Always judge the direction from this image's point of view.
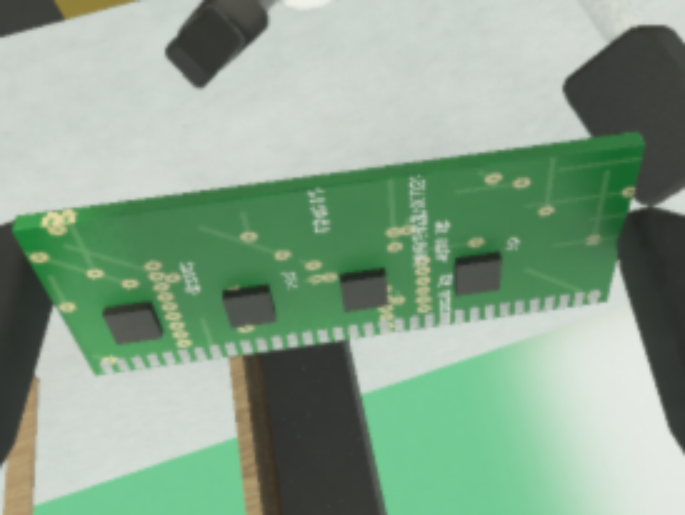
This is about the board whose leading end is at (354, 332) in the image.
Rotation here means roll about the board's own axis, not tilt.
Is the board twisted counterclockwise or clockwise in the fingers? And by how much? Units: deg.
5° counterclockwise
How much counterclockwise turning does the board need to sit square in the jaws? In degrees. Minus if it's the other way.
-5
